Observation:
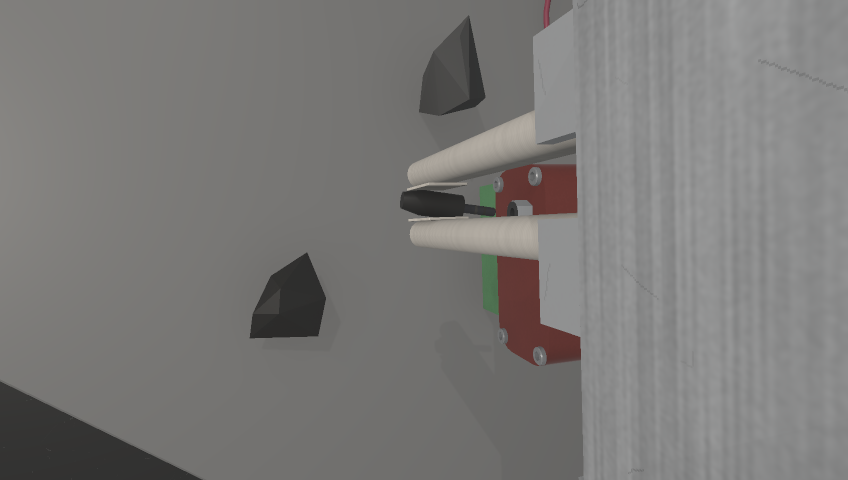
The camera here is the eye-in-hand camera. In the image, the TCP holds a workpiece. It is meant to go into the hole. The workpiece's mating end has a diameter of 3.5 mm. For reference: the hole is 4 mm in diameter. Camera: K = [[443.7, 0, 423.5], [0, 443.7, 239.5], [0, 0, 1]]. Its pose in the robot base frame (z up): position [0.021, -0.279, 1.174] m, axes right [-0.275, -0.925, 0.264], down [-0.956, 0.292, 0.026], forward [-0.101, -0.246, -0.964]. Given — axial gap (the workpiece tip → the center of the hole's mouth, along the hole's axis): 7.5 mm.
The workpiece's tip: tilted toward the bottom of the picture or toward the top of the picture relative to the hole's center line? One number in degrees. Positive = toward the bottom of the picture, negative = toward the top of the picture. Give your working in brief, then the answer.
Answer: Tip at (494, 212)
30 mm back along its center line: (419, 202)
If it were straight, that would be at (419, 214)
The difference has a component of 12.2 px toward the top of the picture
At about 2.73 px/mm, that's 12.2 / 2.73 = 4.5 mm
Its tail end leans asin(4.5 / 30) = 9° that way, so its tip points toward the bottom of the picture
So: 9
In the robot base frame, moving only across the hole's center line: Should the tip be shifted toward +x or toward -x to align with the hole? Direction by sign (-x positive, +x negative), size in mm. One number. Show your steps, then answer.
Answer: Move toward the bottom of the picture ≈ 0.6 mm, along [-0.97, 0.25, -0.02]
Move further from the camera ≈ -0.2 mm, along [0.02, 0.00, -1.00]
x: 0.6 × -0.97 + -0.2 × 0.02 = -0.6 mm
So: 0.6
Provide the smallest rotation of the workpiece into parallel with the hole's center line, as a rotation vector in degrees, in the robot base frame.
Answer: [0, 0, 9]
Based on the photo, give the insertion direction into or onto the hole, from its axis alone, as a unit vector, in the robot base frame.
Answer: [-0.25, -0.97, 0.00]
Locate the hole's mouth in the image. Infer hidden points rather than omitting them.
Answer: (512, 213)
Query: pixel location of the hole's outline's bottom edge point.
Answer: (512, 218)
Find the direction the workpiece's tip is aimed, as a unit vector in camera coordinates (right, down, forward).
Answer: [0.96, 0.10, 0.26]
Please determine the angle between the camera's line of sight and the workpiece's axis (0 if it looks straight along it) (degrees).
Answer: 66°
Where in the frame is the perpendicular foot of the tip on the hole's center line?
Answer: (494, 213)
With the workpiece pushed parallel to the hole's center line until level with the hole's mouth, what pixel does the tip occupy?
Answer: (512, 211)
